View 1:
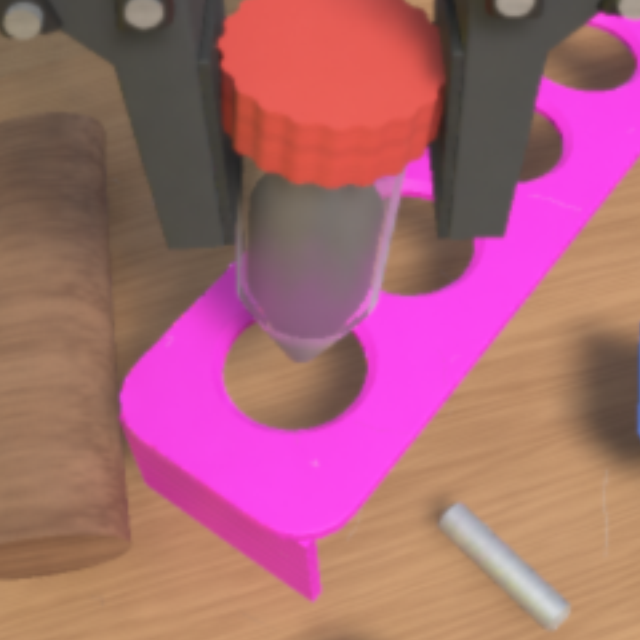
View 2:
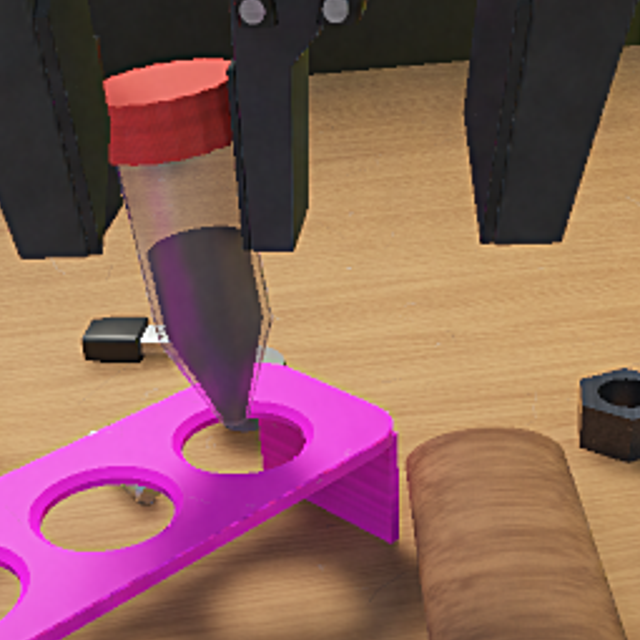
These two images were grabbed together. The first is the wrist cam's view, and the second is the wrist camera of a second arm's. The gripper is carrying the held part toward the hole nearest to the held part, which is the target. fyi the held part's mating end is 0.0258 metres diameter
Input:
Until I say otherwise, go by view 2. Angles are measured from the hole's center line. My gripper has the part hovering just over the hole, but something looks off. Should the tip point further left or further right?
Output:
Further left.
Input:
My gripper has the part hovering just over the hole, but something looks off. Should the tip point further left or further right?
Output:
Further left.
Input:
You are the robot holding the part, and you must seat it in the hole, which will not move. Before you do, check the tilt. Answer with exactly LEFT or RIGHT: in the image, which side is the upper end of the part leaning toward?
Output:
LEFT
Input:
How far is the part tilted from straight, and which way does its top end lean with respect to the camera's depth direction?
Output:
2 degrees, top end away from the camera
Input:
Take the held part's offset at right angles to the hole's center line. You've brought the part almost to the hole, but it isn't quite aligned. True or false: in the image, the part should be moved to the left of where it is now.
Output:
False
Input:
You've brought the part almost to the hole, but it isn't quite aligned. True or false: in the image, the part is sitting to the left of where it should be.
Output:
True
